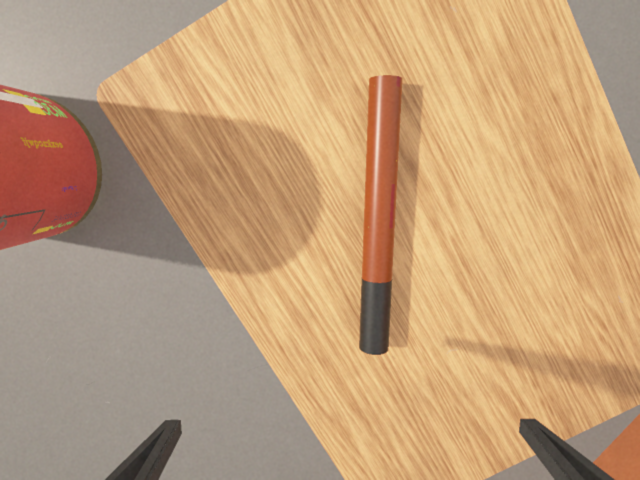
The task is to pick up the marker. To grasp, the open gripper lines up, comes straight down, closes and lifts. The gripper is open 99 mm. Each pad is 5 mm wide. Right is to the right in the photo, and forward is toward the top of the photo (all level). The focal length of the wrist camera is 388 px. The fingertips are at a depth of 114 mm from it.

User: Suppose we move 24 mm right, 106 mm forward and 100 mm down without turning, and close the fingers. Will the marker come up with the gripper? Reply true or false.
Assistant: true

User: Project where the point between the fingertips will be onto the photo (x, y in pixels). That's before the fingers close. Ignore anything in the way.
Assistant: (385, 101)

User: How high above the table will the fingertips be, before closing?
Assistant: 6 mm

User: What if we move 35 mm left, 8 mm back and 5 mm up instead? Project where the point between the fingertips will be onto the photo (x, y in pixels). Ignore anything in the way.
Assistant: (227, 463)
